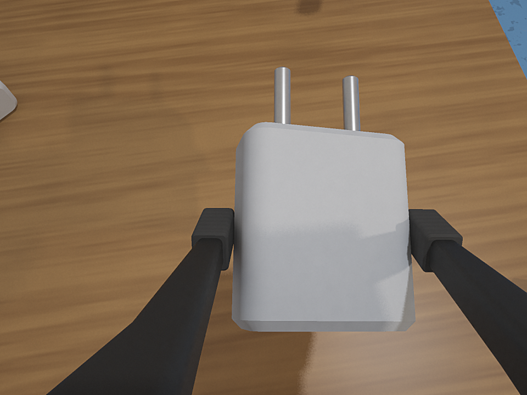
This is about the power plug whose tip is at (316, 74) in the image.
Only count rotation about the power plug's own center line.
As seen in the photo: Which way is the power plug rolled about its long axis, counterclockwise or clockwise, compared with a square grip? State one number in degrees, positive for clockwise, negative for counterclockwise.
14
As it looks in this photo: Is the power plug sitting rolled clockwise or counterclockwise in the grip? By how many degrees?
14 degrees clockwise
